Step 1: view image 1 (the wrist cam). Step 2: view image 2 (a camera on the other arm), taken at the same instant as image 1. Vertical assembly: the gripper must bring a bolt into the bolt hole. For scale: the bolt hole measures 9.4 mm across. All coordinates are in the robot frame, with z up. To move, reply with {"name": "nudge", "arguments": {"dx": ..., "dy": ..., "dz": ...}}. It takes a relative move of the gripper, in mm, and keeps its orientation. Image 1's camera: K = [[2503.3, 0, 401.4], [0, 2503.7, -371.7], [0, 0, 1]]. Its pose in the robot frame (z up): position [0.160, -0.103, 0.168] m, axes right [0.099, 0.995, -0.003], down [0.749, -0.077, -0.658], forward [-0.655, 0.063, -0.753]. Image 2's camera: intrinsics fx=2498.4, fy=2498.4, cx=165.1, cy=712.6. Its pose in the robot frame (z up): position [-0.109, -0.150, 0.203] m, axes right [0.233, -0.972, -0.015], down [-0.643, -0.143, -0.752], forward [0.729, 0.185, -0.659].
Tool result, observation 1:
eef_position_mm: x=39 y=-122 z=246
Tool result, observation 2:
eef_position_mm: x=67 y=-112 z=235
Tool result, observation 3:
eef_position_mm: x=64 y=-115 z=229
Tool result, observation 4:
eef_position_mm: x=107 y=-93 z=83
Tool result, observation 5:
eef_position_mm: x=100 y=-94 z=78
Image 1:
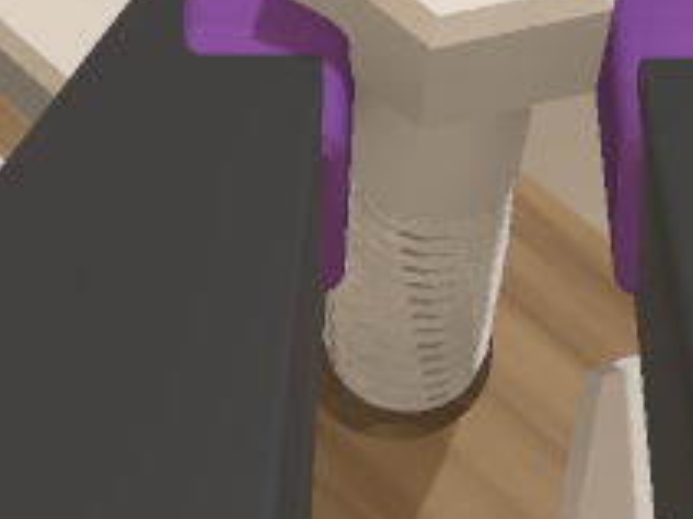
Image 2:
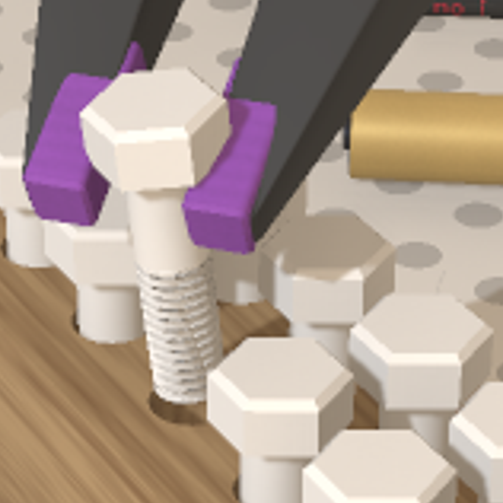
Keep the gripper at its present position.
{"name": "nudge", "arguments": {"dx": 0, "dy": 0, "dz": 0}}

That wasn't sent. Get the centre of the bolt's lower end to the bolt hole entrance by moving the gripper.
{"name": "nudge", "arguments": {"dx": -1, "dy": 0, "dz": -2}}
